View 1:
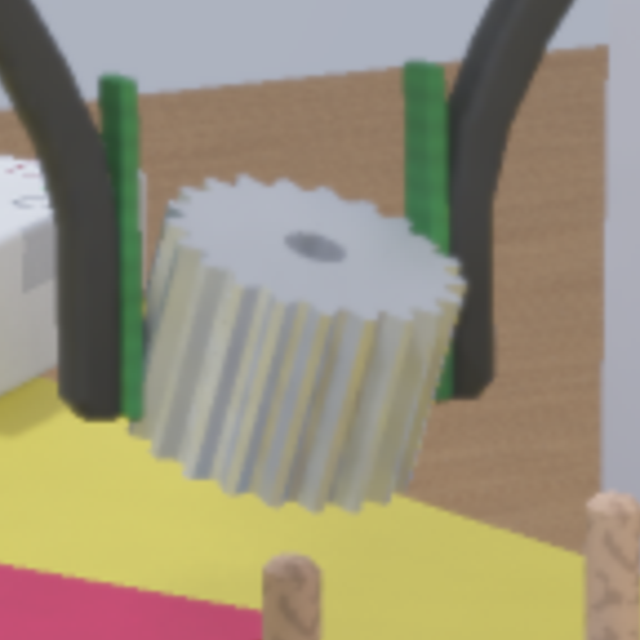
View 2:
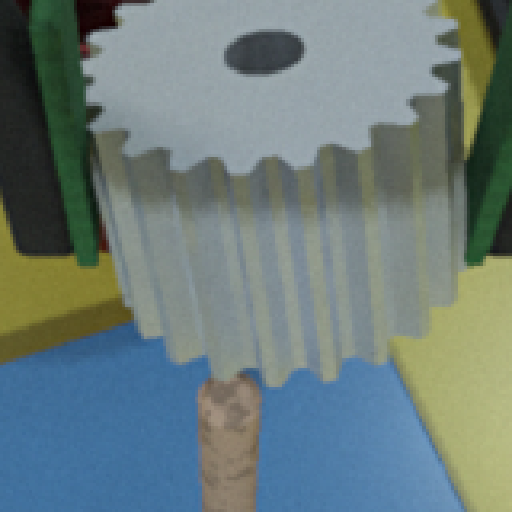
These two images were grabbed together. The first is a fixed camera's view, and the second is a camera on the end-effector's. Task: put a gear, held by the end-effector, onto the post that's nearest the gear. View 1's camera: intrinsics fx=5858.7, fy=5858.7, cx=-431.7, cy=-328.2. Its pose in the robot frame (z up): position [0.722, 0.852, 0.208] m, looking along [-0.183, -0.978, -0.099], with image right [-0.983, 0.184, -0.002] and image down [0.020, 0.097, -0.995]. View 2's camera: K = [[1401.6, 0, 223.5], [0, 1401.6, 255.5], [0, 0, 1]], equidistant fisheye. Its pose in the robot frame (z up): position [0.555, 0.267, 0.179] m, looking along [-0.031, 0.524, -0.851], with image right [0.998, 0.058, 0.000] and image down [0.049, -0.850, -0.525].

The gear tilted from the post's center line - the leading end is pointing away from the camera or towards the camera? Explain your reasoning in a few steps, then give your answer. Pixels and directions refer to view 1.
If it were straight, the gear would be seen about 77° from end-on
It's seen about 65° from end-on
Its back end leans 77 - 65 = 12° towards the camera, so its leading end points away from the camera
Answer: Away

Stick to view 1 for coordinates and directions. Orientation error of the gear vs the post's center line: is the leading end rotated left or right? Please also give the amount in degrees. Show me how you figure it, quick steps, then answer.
Leading end at [263, 436]
20 mm back along its center line: [314, 250]
If it were straight, that would be at [265, 229]
The difference has a component of 49.1 px right
At about 10.7 px/mm, that's 49.1 / 10.7 = 4.6 mm
Its back end leans asin(4.6 / 20) = 13° that way, so its leading end points left
Answer: 13° left

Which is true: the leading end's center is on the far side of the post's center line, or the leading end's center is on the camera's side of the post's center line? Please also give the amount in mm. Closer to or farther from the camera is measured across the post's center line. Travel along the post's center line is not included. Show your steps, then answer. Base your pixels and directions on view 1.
View 1: leading end at [263, 436], post at [292, 558]
View 2: leading end at [293, 258], post at [229, 394]
Let g be the gap along the axis, d the offset away from view 1's camera, and s the offset to the right in view 1
s ≈ -2.8 mm
In view 1 it looks 11.3 mm out along the axis: 0.97 g + 0.25 d = 11.3
In view 2 it looks 11.2 mm out along the axis: 0.44 g - 0.84 d + 0.31 s = 11.2
Solving: g = 13.5 mm, d = -7.3 mm
Answer: 7.3 mm to the camera's side
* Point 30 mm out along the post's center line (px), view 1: [295, 251]
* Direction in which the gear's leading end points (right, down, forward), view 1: [-0.20, 0.92, 0.34]
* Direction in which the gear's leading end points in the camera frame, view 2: [0.14, 0.74, 0.66]
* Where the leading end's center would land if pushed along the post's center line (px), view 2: [287, 336]
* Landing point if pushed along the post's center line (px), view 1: [262, 576]
